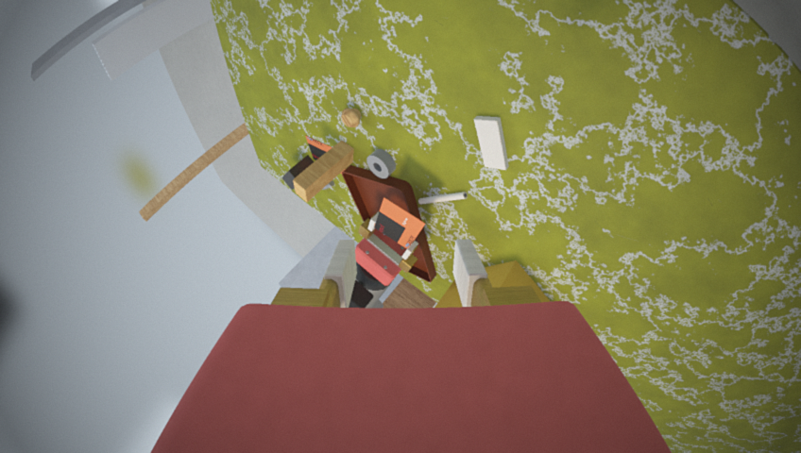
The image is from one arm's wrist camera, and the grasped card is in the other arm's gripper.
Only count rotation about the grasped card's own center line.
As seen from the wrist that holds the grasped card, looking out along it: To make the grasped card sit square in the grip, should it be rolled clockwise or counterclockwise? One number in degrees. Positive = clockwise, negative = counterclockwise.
-7
